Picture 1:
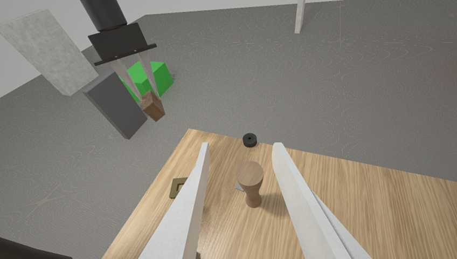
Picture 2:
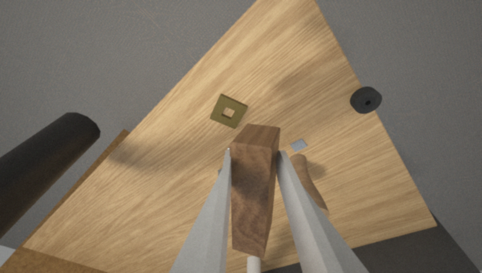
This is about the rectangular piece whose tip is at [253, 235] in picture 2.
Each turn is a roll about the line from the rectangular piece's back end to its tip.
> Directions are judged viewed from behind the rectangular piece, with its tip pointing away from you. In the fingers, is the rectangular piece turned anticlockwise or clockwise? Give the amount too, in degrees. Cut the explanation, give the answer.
Clockwise, 18°
